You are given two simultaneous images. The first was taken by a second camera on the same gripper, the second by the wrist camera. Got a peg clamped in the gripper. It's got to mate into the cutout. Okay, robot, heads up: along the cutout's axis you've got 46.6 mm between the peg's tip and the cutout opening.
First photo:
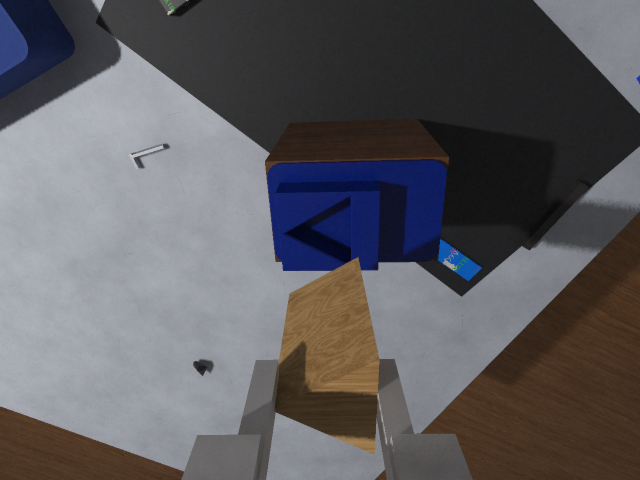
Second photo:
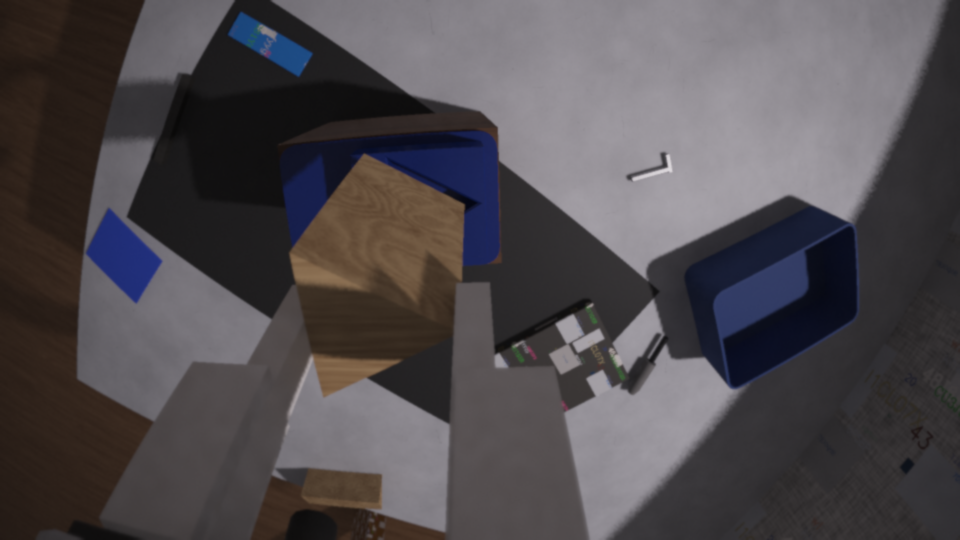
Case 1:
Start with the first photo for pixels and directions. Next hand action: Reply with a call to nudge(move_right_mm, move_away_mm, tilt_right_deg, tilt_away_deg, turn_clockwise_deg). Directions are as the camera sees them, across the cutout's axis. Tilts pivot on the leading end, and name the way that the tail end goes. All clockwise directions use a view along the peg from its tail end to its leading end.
nudge(-5.7, -12.7, -3, 6, -1)

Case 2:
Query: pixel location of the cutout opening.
(328, 233)

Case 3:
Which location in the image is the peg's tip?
(334, 293)

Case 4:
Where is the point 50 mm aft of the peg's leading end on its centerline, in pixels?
(338, 350)

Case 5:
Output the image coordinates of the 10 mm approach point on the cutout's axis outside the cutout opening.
(328, 240)

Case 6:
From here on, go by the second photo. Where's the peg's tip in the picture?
(400, 205)

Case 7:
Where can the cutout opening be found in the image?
(420, 206)

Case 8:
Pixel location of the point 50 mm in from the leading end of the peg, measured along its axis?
(378, 266)

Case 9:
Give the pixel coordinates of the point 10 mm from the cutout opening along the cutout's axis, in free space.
(419, 212)

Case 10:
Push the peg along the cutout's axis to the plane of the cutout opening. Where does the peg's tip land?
(408, 180)

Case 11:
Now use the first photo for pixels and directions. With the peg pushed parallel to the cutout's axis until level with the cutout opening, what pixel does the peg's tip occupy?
(336, 251)
